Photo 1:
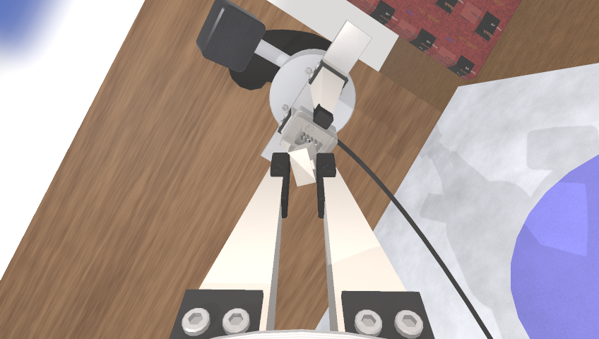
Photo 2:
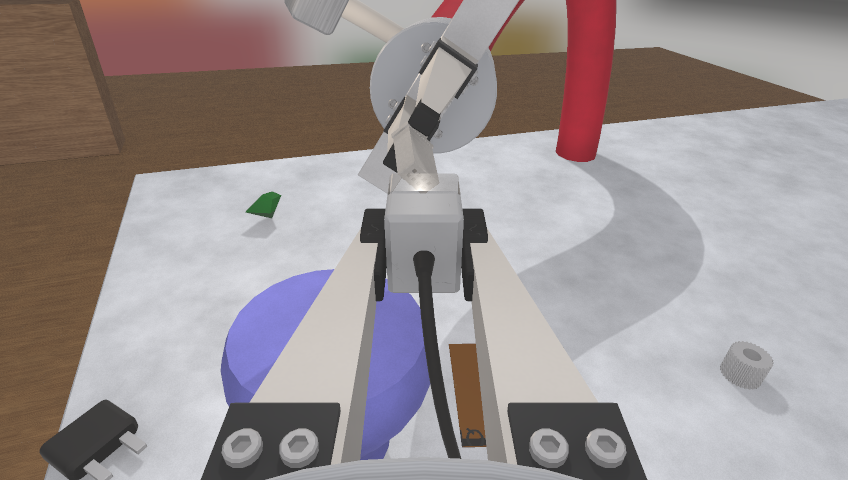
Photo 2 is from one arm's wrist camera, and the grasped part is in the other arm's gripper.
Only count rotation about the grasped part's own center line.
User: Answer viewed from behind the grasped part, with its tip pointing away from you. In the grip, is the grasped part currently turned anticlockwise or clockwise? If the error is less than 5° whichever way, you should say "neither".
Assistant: Anticlockwise
